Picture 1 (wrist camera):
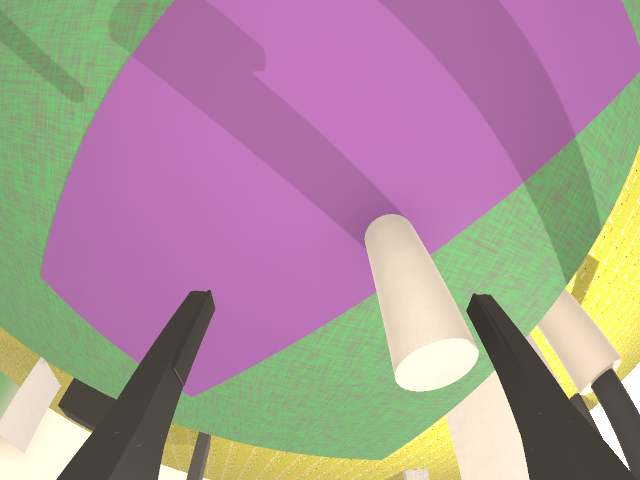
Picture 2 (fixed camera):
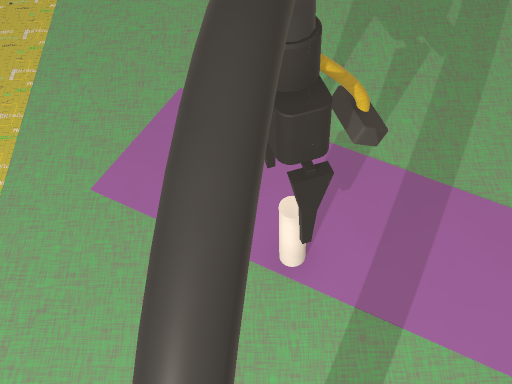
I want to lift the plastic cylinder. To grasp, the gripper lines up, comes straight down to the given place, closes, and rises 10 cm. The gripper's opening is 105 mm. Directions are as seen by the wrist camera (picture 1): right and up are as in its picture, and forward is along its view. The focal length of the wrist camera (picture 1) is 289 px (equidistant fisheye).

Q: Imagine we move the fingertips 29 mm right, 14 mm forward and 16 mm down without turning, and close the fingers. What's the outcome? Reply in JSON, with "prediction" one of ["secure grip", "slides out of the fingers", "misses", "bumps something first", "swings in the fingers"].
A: {"prediction": "slides out of the fingers"}

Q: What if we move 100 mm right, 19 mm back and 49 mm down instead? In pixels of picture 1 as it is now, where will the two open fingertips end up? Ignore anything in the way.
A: (463, 422) and (610, 374)

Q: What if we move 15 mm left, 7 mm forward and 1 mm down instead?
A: (188, 297) and (431, 304)

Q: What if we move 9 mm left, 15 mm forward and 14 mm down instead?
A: (209, 321) and (436, 325)

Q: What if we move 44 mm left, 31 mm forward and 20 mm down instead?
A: (162, 319) and (356, 332)

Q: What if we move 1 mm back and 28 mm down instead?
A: (217, 364) and (463, 363)

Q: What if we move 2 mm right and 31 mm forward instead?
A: (239, 287) and (444, 290)

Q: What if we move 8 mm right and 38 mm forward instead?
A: (252, 285) and (448, 287)

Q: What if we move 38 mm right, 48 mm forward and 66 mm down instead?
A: (312, 390) and (472, 379)
